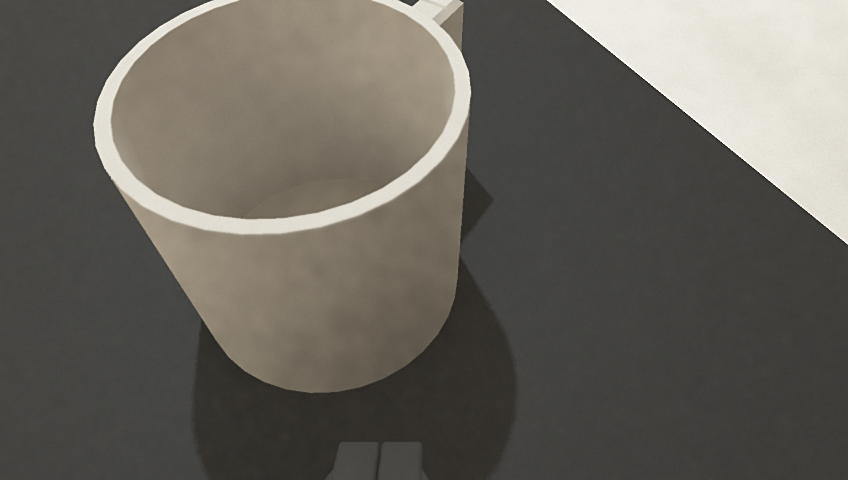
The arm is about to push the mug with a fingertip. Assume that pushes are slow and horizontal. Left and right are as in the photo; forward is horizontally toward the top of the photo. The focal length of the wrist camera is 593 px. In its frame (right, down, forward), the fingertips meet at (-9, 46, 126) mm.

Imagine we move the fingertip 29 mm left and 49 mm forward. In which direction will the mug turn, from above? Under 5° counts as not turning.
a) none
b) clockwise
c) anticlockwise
b

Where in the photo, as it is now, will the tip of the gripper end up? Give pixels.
(278, 263)

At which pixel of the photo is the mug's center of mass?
(329, 199)

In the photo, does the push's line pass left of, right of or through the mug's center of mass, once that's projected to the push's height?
Left of it
